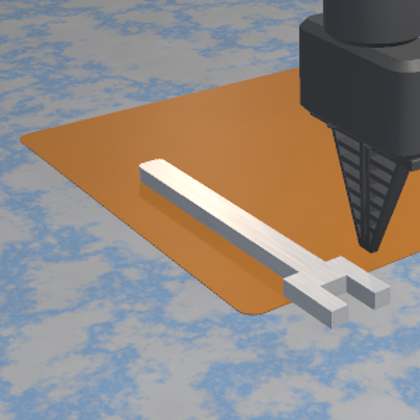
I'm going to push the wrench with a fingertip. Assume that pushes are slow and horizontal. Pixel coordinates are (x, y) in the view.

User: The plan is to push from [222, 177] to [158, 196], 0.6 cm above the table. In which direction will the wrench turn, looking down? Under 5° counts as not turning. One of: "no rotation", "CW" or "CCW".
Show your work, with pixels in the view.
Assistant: In the view, it goes mostly left.
The center of mass is at [252, 236].
The push's line passes above the center of mass.
Pushing left, above the center of mass, turns it counterclockwise.
Answer: CCW
